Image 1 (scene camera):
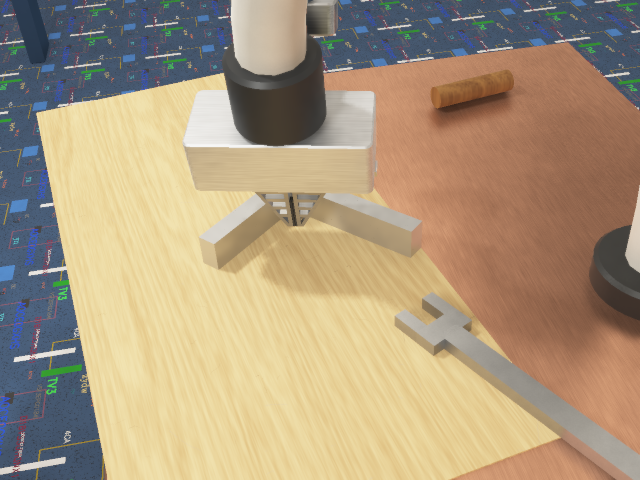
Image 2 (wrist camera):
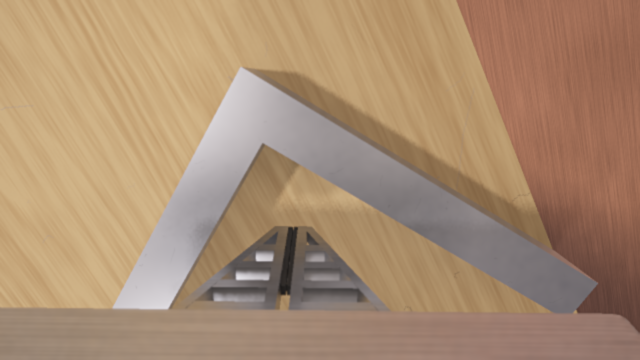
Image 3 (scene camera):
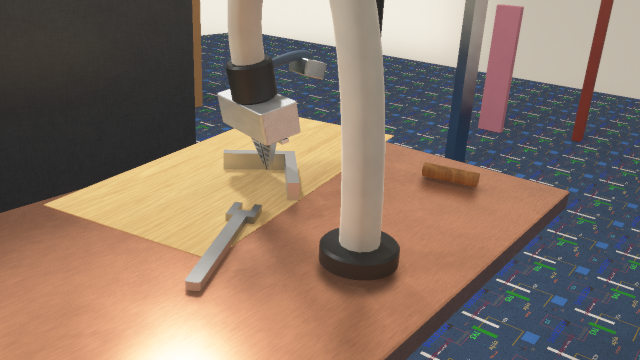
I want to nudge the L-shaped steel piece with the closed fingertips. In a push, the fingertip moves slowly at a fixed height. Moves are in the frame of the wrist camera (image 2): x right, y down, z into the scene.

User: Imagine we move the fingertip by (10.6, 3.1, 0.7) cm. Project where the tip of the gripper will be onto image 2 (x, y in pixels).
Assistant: (578, 311)

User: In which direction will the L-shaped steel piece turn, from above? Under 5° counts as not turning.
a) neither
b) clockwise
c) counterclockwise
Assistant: a

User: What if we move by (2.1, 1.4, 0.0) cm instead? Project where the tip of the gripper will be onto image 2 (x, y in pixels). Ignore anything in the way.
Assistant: (351, 269)

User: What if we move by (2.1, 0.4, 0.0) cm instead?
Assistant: (352, 241)
